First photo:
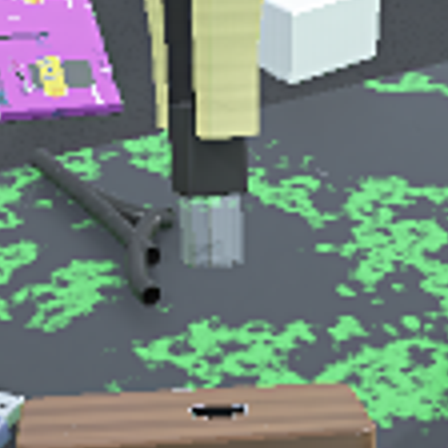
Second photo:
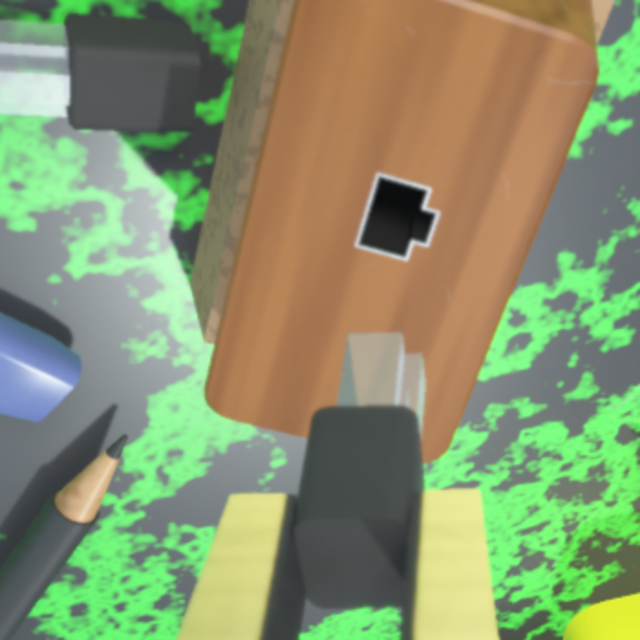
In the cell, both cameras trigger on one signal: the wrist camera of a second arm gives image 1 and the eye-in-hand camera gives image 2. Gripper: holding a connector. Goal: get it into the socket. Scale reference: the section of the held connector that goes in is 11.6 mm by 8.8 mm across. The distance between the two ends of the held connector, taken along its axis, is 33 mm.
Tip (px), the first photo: x=212, y=262
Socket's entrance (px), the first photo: x=218, y=410
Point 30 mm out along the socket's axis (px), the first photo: x=213, y=280
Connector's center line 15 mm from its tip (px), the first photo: x=209, y=192
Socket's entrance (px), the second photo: x=392, y=217
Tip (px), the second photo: x=379, y=368
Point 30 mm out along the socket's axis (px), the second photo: x=376, y=345
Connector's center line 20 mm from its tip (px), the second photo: x=366, y=479
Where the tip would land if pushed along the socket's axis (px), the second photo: x=397, y=220
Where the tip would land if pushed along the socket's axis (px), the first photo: x=218, y=411
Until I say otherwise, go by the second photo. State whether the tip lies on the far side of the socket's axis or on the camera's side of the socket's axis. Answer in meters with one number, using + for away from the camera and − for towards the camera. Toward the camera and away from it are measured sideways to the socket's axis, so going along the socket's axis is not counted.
0.000
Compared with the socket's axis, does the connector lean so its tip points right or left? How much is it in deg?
0 degrees
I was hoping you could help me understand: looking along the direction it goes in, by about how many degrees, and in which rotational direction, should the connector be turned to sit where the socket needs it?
20° clockwise
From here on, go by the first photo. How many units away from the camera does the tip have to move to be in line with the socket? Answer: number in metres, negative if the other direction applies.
0.001
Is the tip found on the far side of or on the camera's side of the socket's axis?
Camera's side
